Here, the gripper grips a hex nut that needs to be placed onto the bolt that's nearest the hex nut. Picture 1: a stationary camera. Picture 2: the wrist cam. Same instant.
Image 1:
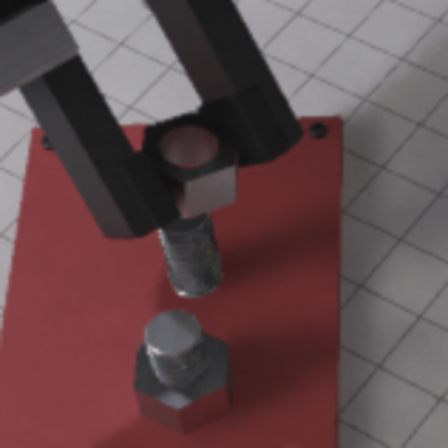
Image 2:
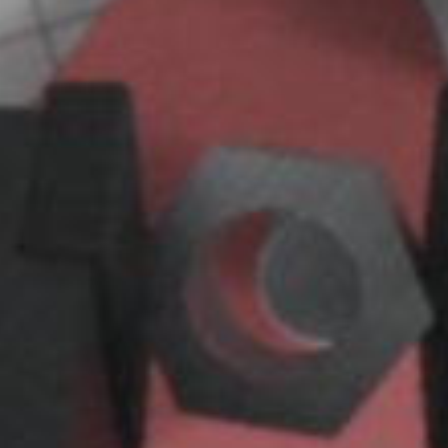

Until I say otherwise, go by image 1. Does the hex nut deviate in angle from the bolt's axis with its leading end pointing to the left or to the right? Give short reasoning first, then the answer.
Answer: Leading end at [190, 183]
10 mm back along its center line: [189, 146]
If it were straight, that would be at [183, 150]
The difference has a component of 5.9 px to the right
At about 4.91 px/mm, that's 5.9 / 4.91 = 1.2 mm
Its tail end leans asin(1.2 / 10) = 7° that way, so its leading end points to the left
Answer: Left

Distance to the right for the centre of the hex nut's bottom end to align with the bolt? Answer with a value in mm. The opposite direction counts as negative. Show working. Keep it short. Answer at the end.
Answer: Leading end at [190, 183], bolt at [182, 213]
Gap along the axis ≈ 9.0 mm
Pushed straight on, it lands at [196, 212]
Its miss has a component of 14.5 px to the right
Scale that way ≈ 4.7 px/mm
Offset = 14.5 / 4.7 = 3.1 mm
Answer: -3.1
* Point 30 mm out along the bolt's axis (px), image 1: [160, 113]
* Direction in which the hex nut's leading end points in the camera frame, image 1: [-0.03, 0.64, 0.77]
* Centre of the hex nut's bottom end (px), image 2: [294, 273]
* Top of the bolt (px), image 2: [327, 278]
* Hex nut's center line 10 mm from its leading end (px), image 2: [273, 294]
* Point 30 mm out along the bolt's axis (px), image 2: [335, 347]
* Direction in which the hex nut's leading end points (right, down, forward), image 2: [0.16, 0.11, 0.98]
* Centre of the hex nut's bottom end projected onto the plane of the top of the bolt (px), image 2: [295, 258]

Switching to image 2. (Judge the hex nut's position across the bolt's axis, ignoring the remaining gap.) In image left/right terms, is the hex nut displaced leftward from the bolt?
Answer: Yes

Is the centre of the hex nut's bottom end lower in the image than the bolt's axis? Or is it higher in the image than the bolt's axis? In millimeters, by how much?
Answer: 1.7 mm higher

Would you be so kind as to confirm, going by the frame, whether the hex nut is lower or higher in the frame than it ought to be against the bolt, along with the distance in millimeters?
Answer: Higher, 1.7 mm
